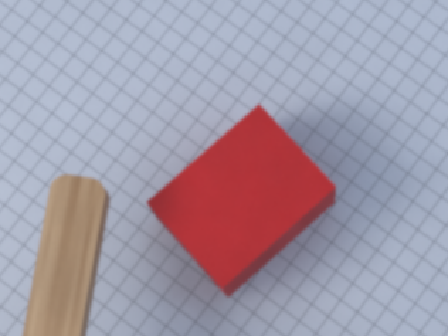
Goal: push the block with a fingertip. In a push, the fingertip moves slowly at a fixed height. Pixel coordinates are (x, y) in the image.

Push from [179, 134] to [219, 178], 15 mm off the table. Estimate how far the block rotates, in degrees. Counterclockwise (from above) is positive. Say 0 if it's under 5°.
0
